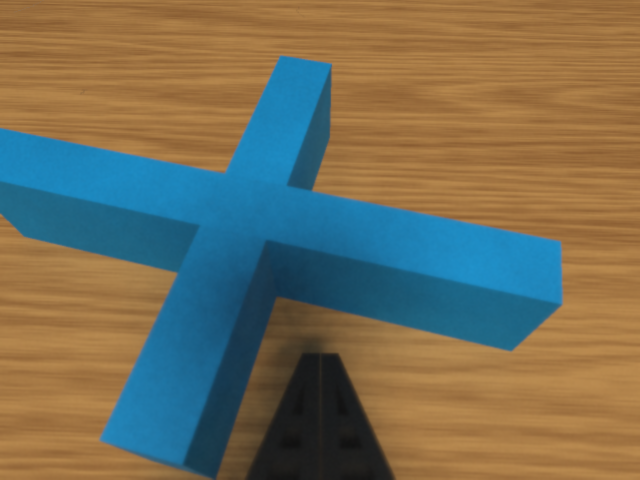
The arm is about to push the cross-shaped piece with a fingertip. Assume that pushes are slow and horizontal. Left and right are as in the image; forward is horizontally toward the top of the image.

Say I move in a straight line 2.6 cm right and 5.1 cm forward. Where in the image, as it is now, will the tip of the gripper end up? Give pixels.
(410, 199)

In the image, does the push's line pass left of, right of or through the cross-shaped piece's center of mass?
Right of it

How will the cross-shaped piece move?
It slides, and turns counterclockwise by about 30° (seen from above).

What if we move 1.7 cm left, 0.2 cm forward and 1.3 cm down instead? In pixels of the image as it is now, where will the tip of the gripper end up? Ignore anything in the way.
(254, 387)
